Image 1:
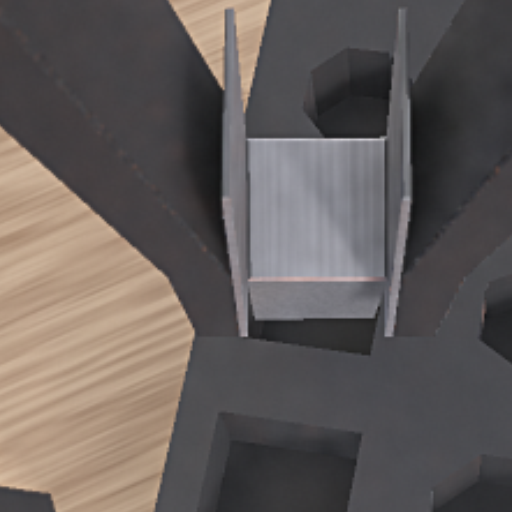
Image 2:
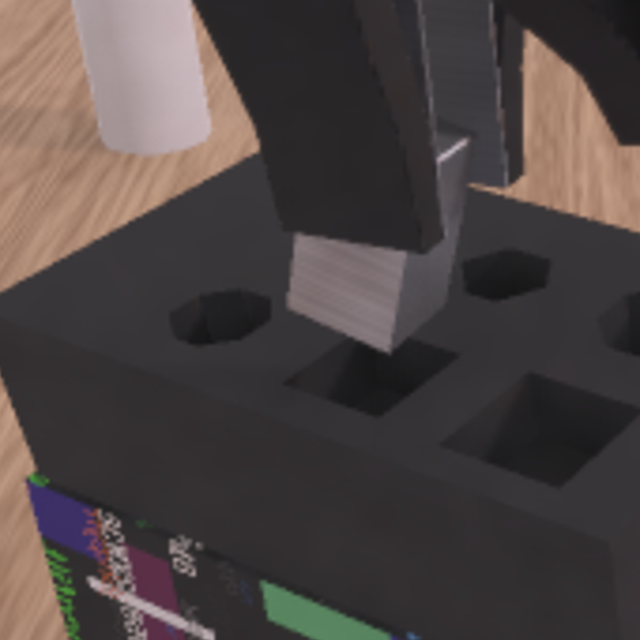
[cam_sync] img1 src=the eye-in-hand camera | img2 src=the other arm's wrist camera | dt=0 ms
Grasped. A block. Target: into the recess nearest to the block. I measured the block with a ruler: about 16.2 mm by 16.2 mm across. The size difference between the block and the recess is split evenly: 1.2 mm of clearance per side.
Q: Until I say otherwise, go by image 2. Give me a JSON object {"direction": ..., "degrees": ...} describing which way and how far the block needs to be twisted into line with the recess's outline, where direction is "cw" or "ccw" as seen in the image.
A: {"direction": "cw", "degrees": 11}
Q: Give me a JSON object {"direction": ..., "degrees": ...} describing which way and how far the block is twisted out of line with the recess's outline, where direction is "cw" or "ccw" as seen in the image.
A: {"direction": "ccw", "degrees": 11}
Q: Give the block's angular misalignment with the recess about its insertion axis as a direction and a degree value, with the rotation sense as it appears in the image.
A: anticlockwise 11 deg
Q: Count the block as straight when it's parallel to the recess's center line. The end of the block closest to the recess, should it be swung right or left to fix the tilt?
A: It should be swung right.
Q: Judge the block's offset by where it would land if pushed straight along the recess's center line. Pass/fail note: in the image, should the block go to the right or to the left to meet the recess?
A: To the left
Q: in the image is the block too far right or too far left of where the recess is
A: too far right
